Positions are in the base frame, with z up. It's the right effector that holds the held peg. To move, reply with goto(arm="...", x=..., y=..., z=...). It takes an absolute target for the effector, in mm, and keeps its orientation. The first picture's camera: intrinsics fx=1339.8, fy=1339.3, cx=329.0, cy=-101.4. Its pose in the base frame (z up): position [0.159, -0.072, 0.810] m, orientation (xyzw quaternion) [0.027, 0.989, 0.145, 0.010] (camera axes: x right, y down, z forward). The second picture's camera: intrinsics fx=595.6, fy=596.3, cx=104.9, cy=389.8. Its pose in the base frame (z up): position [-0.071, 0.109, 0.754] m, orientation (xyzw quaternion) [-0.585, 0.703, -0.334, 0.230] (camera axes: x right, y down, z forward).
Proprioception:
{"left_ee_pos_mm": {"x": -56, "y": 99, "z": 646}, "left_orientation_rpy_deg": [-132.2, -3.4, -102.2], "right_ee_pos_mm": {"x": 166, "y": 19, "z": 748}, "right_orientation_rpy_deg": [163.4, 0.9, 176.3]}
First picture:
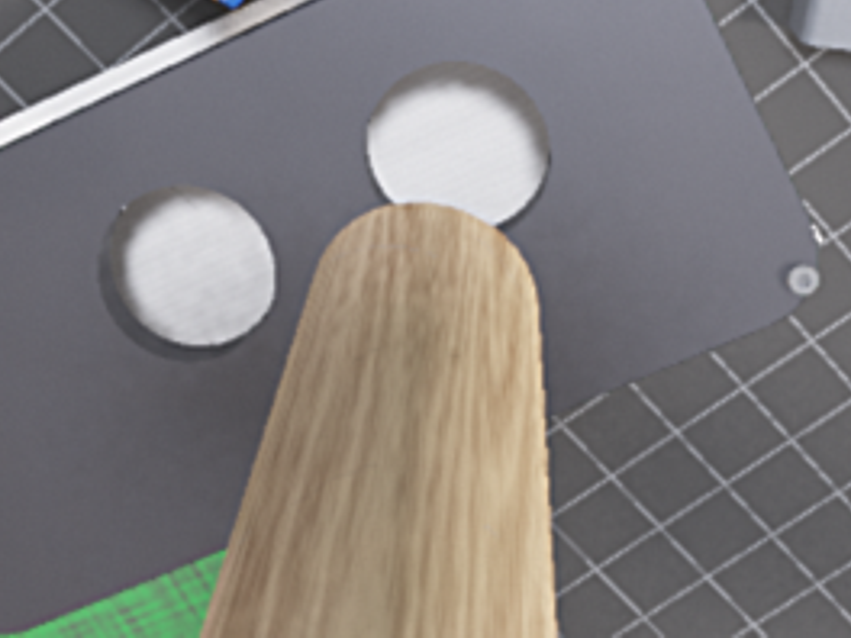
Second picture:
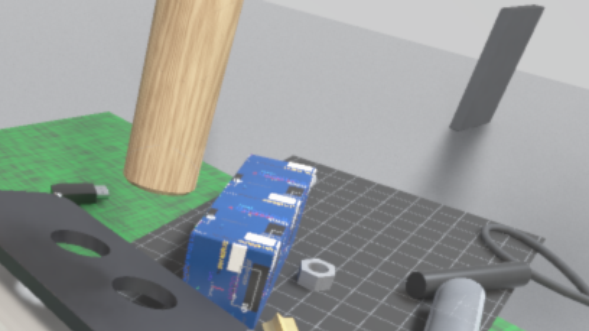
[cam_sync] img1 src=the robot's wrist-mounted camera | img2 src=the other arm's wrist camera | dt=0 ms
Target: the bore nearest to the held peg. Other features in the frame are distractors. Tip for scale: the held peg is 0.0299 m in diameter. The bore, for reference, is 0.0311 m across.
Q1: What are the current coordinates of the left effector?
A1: {"x": -56, "y": 99, "z": 646}
